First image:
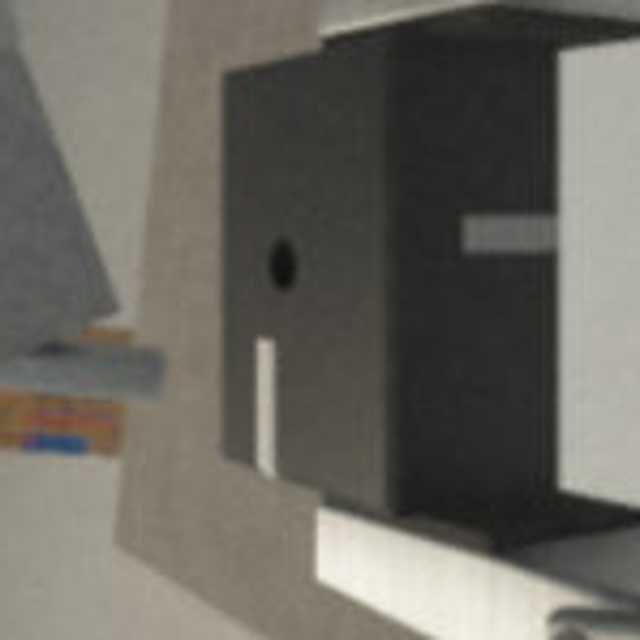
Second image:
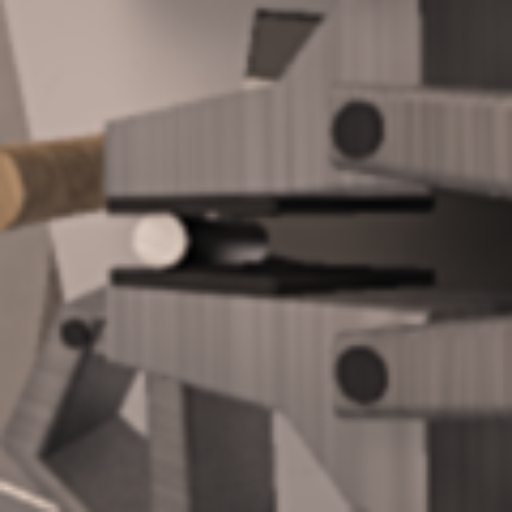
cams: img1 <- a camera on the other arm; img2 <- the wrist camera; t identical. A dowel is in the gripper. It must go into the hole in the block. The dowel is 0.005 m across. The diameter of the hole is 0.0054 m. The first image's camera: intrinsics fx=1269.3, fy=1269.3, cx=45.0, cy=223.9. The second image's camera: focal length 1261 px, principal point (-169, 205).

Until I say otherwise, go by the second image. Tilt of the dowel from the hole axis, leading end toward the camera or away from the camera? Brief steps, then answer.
Leading end at (247, 240)
20 mm back along its center line: (189, 240)
If it were straight, that would be at (160, 262)
The difference has a component of 31.5 px toward the camera
At about 8.81 px/mm, that's 31.5 / 8.81 = 3.6 mm
Its back end leans asin(3.6 / 20) = 10° that way, so its leading end points away from the camera
=> Away
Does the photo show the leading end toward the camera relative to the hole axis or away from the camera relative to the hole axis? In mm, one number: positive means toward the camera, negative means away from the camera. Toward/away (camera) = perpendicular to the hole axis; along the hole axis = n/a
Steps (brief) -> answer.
The second image: leading end at (247, 240), hole at (409, 143)
The first image: leading end at (155, 376), hole at (282, 265)
Let g be the gap along the axis, d the offset away from the second image's camera, and s the offset downward in the second image
s ≈ 7.4 mm
In the second image it looks 18.3 mm out along the axis: 0.33 g + 0.94 d - 0.06 s = 18.3
In the first image it looks 11.1 mm out along the axis: 0.85 g - 0.18 d - 0.49 s = 11.1
Solving: g = 20.1 mm, d = 12.9 mm
=> -12.9
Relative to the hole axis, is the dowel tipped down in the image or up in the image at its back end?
Up
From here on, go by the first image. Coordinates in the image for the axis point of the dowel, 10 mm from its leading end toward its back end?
(45, 363)
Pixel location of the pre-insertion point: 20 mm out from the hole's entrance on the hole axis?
(102, 267)
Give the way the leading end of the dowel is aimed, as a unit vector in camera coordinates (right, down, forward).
[0.97, 0.13, 0.22]
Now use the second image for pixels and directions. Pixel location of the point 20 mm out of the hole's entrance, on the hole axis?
(343, 153)
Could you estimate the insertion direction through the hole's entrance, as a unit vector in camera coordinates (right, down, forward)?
[0.69, -0.09, 0.72]
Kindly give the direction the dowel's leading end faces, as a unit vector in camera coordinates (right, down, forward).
[0.56, 0.03, 0.83]
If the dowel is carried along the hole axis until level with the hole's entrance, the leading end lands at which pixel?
(318, 223)
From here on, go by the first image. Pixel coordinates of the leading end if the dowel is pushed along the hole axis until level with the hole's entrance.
(350, 366)
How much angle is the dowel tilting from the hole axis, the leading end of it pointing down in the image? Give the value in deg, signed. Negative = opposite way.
8
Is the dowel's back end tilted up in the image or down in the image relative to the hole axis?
Up
